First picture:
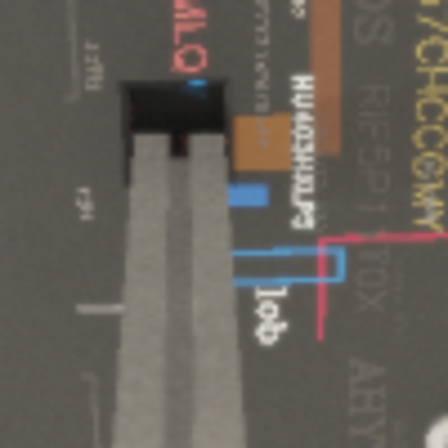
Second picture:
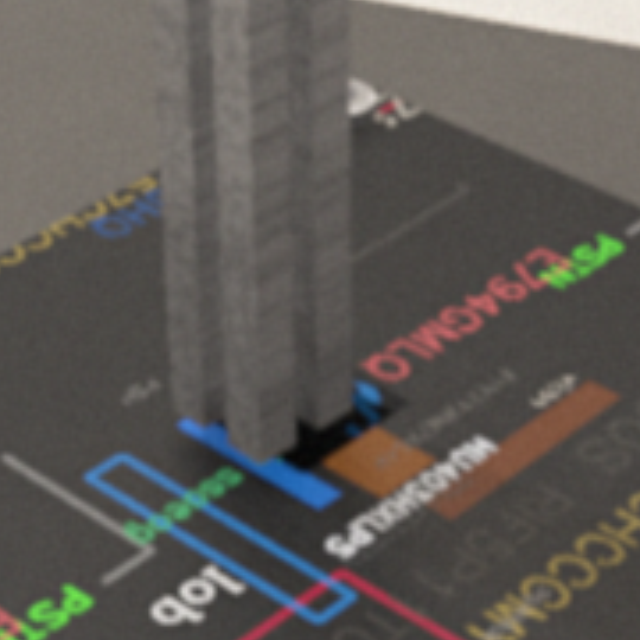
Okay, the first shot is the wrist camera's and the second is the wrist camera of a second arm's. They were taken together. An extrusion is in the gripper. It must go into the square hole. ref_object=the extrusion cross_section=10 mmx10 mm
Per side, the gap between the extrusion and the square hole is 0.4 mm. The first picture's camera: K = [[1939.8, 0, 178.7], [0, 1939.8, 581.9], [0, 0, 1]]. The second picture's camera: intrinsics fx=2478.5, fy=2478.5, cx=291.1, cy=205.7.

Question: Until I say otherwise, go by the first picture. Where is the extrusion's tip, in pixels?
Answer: [179, 178]
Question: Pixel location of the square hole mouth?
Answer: [178, 136]
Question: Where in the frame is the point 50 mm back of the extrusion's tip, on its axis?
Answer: [179, 346]
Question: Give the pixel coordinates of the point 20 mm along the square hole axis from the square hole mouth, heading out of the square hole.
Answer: [178, 190]
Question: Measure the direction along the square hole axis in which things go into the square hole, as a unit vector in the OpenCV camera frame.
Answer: [0.00, -0.49, 0.87]
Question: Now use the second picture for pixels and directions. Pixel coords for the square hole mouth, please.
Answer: [300, 405]
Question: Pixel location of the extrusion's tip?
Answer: [262, 409]
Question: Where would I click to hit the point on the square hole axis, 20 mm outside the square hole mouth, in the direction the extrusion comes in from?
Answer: [296, 195]
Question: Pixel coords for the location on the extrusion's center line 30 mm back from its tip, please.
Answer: [252, 77]
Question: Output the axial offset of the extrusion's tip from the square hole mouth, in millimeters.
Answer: 2.0 mm
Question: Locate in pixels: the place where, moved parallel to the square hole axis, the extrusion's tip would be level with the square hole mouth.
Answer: [262, 429]
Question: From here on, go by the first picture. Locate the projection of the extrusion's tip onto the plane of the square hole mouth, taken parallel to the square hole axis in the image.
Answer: [179, 173]
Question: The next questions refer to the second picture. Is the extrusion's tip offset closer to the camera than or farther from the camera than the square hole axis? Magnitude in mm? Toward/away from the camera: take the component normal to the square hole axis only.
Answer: closer, 3.1 mm
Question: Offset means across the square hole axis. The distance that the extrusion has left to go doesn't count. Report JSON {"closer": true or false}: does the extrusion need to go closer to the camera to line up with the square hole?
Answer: {"closer": false}
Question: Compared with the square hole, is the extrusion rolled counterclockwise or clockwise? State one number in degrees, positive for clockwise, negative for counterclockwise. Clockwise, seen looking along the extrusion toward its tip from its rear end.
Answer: 2
